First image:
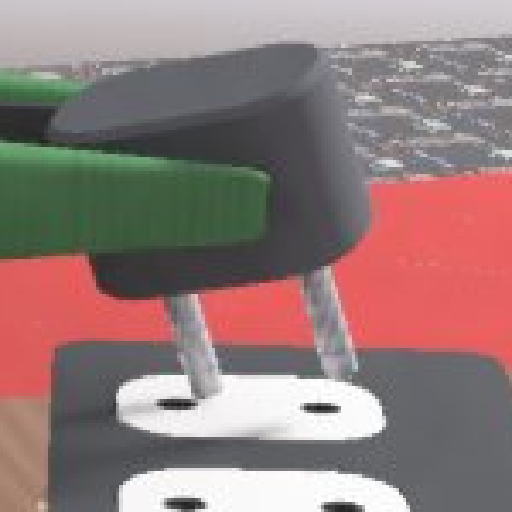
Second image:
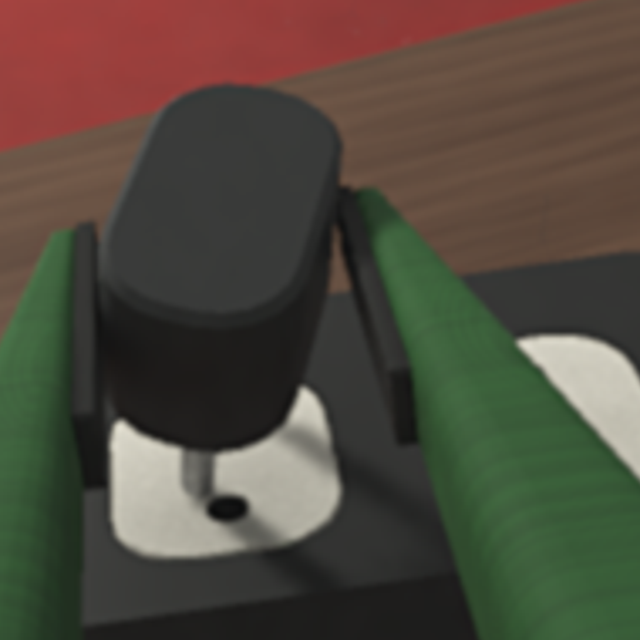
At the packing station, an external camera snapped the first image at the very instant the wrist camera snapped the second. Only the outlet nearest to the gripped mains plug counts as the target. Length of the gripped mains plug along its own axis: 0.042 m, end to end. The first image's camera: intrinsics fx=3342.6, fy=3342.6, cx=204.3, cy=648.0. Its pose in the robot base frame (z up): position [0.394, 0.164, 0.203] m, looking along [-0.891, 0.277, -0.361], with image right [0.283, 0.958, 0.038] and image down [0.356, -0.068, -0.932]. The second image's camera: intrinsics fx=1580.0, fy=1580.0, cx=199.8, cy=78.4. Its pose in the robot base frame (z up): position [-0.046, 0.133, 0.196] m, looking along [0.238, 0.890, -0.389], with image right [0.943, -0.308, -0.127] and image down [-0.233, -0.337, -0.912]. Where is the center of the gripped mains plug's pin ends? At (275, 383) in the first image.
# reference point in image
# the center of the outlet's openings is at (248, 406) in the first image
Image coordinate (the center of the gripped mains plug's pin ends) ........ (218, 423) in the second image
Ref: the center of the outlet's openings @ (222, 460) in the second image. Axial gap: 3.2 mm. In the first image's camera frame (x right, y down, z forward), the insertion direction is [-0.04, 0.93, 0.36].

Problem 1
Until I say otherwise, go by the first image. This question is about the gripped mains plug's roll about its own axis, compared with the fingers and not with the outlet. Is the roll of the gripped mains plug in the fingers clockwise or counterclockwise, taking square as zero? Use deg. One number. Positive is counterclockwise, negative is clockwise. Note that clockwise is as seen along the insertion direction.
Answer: -21
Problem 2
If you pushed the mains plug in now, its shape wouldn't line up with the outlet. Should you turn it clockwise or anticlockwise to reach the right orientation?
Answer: Turn it anticlockwise.
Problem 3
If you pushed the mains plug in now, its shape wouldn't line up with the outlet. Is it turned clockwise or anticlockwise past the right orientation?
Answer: It's turned clockwise past it.
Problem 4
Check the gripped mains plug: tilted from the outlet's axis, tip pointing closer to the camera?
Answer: No
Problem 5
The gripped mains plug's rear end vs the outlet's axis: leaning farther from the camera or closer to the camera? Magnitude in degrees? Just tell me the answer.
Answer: Closer, 8°
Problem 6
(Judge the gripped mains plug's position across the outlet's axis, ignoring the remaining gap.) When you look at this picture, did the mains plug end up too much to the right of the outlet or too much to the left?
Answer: right
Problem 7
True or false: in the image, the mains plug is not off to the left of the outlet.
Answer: True
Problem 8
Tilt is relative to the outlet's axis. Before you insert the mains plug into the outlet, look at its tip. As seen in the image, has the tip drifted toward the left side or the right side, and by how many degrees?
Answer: The right side, 18 degrees
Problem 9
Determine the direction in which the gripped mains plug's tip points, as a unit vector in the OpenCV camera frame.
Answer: [0.28, 0.84, 0.46]
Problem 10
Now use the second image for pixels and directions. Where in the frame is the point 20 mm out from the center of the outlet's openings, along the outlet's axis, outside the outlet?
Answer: (202, 325)
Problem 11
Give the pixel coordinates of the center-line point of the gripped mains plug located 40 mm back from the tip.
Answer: (224, 203)
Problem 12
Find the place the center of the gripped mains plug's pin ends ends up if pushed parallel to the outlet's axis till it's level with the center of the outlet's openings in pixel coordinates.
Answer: (221, 444)
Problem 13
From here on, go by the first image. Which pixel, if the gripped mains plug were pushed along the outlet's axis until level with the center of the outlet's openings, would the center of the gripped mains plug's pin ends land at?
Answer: (274, 407)
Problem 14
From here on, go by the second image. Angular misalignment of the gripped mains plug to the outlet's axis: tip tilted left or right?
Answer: Left
